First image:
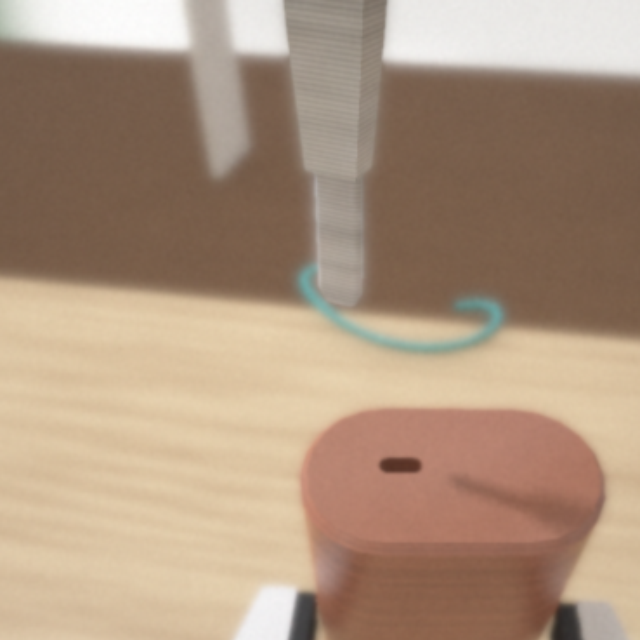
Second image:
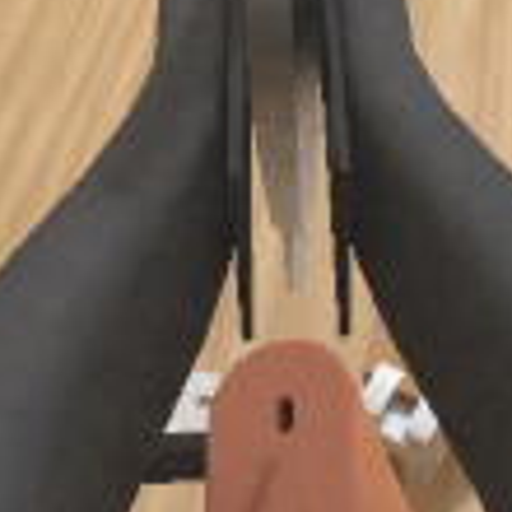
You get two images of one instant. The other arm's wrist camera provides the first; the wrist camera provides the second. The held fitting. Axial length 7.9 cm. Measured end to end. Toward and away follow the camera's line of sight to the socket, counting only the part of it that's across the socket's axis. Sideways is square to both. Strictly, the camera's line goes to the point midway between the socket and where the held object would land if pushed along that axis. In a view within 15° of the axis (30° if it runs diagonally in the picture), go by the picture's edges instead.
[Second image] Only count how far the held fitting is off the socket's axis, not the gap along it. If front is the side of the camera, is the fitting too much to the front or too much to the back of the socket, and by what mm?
Too much to the back, 2.6 mm.

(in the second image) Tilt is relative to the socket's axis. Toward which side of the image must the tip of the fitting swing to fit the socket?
Right

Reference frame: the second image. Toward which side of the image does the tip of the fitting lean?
Left

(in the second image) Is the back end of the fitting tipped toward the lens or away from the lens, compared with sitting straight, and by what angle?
Toward the lens, 5.4°

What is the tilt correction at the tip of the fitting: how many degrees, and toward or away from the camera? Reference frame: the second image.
5.4° toward the camera

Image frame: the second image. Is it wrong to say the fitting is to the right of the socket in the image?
No

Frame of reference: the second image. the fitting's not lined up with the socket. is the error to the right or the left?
to the right

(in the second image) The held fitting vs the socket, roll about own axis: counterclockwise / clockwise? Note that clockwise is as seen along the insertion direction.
Clockwise

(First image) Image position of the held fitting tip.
(340, 302)

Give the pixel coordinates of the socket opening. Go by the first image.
(400, 465)

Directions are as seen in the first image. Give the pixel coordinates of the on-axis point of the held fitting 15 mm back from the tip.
(337, 83)

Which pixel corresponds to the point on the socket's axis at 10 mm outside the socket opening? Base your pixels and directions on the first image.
(404, 388)

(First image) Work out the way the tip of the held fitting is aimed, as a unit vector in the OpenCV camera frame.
[-0.06, 0.78, 0.63]

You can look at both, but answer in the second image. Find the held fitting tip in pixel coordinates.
(297, 280)

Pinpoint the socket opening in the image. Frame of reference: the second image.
(284, 414)

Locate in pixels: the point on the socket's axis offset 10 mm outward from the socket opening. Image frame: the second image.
(256, 358)

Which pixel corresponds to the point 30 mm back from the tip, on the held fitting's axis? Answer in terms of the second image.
(283, 58)

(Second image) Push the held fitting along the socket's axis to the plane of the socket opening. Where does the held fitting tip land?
(333, 360)

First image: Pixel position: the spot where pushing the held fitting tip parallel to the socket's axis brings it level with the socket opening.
(347, 417)

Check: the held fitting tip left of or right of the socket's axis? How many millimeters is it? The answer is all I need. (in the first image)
Left, 4.6 mm
